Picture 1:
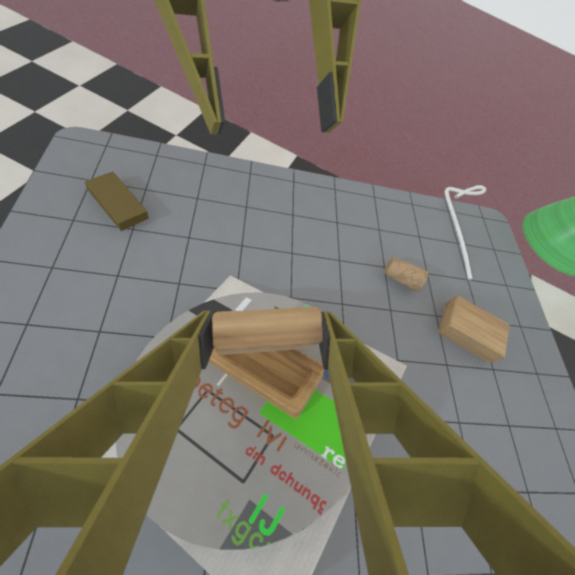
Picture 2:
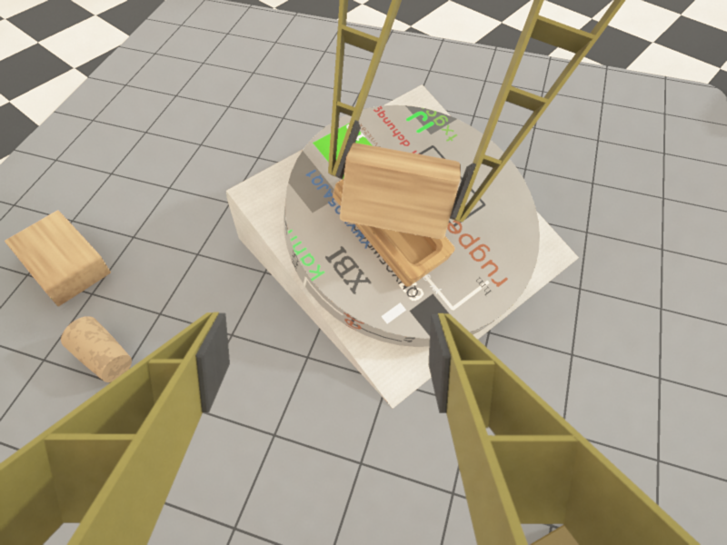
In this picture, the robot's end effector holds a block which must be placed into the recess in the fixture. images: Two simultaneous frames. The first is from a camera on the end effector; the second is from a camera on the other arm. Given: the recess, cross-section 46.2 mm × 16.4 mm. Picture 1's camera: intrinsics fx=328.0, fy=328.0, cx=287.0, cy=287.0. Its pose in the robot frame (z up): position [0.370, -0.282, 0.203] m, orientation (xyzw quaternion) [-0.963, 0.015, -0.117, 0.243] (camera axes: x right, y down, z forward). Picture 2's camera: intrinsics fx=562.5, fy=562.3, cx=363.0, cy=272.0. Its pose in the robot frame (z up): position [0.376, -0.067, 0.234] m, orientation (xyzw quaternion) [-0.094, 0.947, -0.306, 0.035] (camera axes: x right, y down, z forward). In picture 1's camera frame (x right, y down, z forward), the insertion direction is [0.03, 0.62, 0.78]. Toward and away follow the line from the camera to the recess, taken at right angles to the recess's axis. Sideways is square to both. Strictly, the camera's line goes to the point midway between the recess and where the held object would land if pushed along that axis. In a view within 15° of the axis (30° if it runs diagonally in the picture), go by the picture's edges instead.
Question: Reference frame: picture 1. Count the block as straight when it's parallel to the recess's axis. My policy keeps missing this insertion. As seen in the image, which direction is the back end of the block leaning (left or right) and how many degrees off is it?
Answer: Right, 5 degrees

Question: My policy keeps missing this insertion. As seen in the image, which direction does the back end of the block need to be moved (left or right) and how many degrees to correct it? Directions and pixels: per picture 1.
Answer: Left, 5 degrees

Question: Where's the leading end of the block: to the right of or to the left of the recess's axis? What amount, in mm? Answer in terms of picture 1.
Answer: Right, 2.4 mm

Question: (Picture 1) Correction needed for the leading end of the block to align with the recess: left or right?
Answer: Left

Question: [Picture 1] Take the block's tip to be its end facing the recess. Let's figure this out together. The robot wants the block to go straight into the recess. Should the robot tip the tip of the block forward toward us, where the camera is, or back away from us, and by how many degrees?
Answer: Forward toward us, 25 degrees.

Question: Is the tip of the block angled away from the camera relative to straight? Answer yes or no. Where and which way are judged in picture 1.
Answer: yes

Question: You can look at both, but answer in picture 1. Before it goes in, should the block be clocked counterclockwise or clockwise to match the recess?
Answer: clockwise

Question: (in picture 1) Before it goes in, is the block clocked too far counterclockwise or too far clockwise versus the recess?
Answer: counterclockwise

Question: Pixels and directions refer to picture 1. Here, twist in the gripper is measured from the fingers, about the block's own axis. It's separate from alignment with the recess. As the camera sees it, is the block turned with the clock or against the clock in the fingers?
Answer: against

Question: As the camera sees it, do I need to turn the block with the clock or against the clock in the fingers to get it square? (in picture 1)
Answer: with

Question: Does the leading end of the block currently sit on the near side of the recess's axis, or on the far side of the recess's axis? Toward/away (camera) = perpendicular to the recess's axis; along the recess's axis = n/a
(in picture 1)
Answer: Far side
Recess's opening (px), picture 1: (262, 359)
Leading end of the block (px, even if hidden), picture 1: (263, 335)
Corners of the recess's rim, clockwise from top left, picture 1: (236, 326), (310, 369), (292, 397), (217, 349)
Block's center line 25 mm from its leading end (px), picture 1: (268, 329)
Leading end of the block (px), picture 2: (393, 220)
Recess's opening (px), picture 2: (395, 216)
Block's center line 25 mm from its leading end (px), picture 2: (402, 170)
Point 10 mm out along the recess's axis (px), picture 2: (400, 205)
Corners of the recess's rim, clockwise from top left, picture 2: (350, 187), (377, 171), (440, 246), (413, 264)
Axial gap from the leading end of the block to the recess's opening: 9.7 mm
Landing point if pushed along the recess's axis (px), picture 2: (388, 230)
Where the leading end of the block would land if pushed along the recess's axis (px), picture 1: (264, 345)
